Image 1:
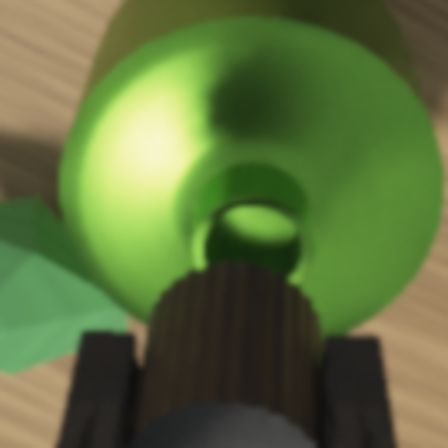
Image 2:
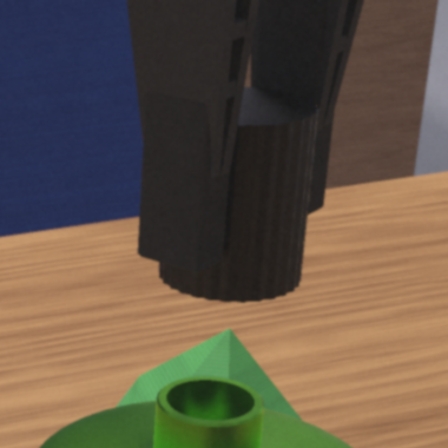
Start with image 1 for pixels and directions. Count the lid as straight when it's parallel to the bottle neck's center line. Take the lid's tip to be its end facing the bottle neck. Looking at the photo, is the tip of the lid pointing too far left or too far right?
It's pointing too far right.
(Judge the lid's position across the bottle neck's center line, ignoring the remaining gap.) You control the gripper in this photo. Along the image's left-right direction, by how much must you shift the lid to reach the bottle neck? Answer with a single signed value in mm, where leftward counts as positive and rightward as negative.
-2.2 mm
